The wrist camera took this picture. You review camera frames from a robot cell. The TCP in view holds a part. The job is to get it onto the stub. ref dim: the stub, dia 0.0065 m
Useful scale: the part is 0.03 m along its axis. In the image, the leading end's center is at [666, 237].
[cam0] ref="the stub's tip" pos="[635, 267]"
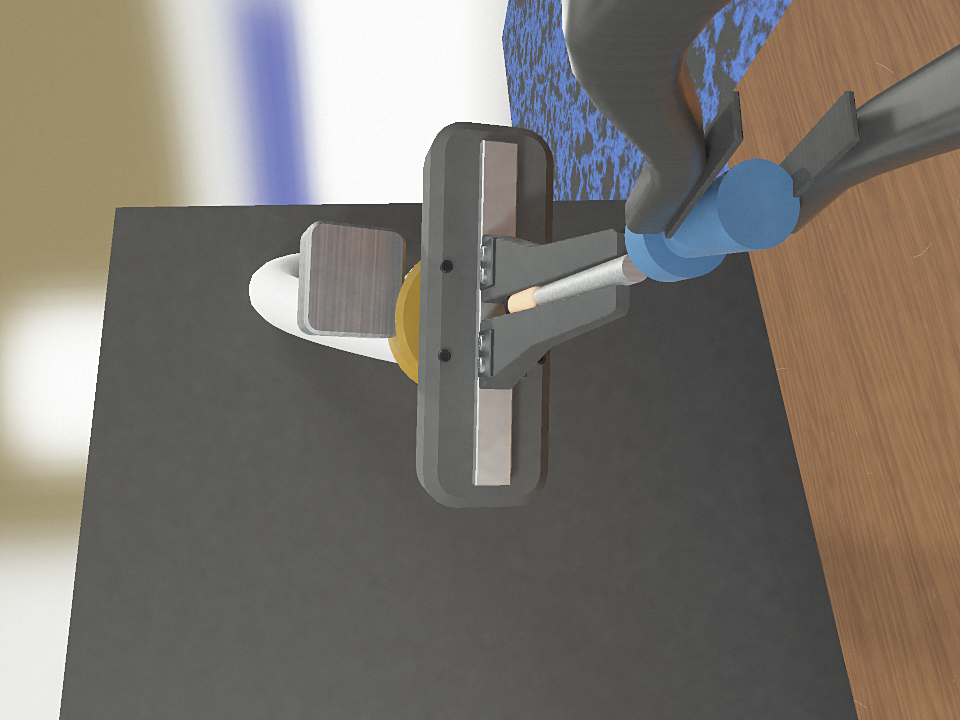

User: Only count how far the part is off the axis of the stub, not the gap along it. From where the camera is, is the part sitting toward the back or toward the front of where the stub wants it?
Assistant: front
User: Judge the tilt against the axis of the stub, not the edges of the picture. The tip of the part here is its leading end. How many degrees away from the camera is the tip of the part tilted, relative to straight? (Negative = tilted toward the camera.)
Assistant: 4°
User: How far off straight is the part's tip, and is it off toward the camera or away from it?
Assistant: 4°, away from the camera
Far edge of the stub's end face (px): [649, 262]
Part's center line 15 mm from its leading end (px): [707, 222]
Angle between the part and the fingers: 16 deg
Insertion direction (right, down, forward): [-0.23, 0.02, 0.97]
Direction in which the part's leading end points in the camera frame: [-0.17, -0.01, 0.99]
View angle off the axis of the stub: 28 deg
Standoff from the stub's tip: 17.7 mm
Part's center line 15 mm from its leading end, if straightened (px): [712, 219]
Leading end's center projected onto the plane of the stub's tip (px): [624, 253]
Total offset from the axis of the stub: 3.9 mm
